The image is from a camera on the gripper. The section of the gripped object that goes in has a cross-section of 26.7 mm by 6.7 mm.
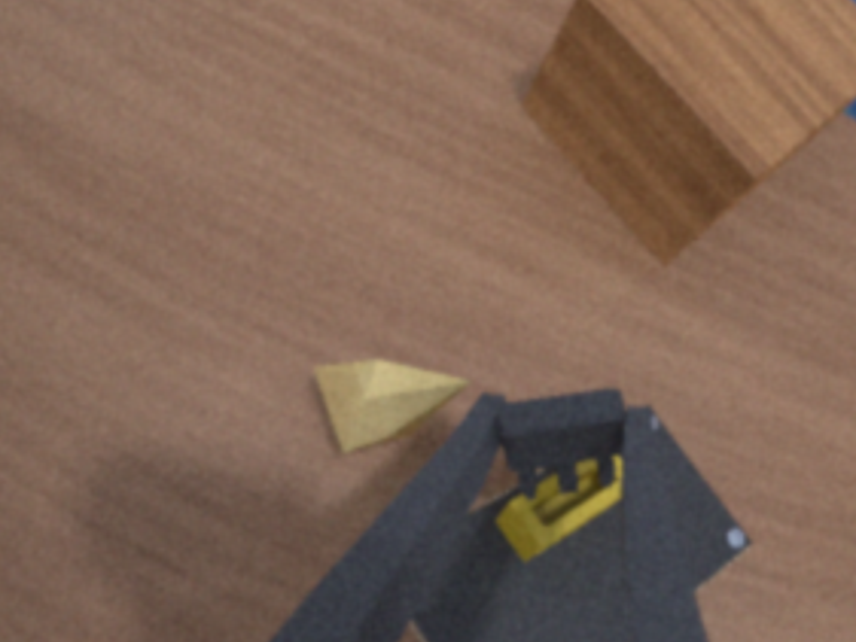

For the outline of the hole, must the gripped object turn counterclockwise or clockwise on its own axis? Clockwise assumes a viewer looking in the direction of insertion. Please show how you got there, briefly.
Across its leading end, its midline runs from [524, 490] to [610, 476]
Matched to the hole, that would run from [532, 507] to [601, 460]
So it's rolled about 28° clockwise
Final answer: counterclockwise

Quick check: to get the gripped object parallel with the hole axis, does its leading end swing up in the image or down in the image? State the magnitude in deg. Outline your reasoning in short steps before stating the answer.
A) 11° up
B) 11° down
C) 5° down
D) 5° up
Leading end at [567, 483]
30 mm back along its center line: [562, 427]
If it were straight, that would be at [597, 452]
The difference has a component of 21.8 px up in the image
At about 3.82 px/mm, that's 21.8 / 3.82 = 5.7 mm
Its back end leans asin(5.7 / 30) = 11° that way, so its leading end points down in the image
Final answer: A

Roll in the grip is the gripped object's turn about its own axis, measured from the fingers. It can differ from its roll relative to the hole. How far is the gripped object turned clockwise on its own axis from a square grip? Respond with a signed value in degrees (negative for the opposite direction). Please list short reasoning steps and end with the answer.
Across its leading end, its midline runs from [524, 490] to [610, 476]
Square in the fingers, that would run from [524, 479] to [610, 487]
So it's rolled about 16° counterclockwise
Final answer: -16

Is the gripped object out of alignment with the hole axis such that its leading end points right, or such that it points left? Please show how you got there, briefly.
Leading end at [567, 483]
30 mm back along its center line: [562, 427]
If it were straight, that would be at [597, 452]
The difference has a component of 35.4 px left
At about 4.01 px/mm, that's 35.4 / 4.01 = 8.8 mm
Its back end leans asin(8.8 / 30) = 17° that way, so its leading end points right
Final answer: right

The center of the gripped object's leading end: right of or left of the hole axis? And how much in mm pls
3.6 mm left

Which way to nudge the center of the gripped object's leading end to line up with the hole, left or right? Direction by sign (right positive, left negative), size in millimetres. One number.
3.6

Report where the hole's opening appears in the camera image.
[575, 493]

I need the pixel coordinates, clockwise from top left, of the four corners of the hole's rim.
[529, 507], [605, 459], [619, 479], [544, 528]

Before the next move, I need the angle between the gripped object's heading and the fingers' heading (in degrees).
58

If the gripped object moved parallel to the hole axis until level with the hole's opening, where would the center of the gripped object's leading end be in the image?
[563, 487]
